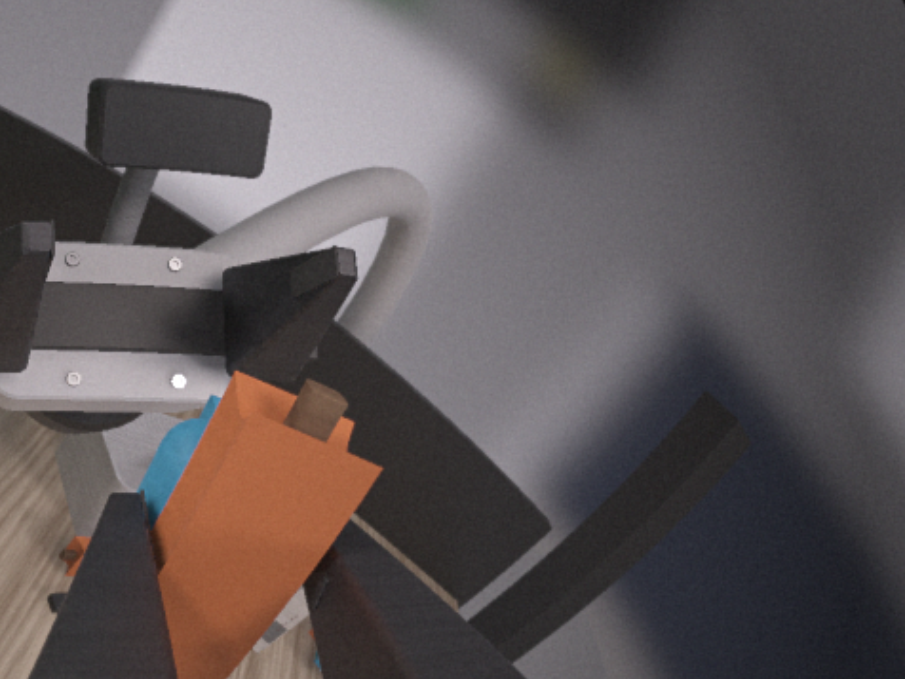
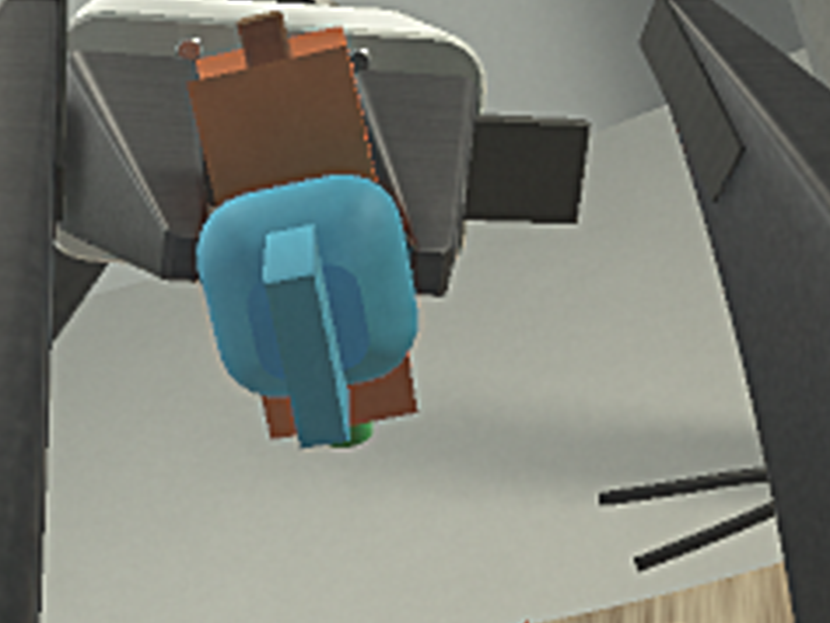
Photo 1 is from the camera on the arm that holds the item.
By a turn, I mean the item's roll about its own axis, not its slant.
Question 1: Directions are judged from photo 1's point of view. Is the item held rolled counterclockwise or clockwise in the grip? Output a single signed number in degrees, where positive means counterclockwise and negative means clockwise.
-19
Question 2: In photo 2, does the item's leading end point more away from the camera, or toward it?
Toward
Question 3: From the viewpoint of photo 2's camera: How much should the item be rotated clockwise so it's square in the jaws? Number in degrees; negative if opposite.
19
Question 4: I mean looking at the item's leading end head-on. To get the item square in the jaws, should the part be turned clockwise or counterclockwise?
Clockwise
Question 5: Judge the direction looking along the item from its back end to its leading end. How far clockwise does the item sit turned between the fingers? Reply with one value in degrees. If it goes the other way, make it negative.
19
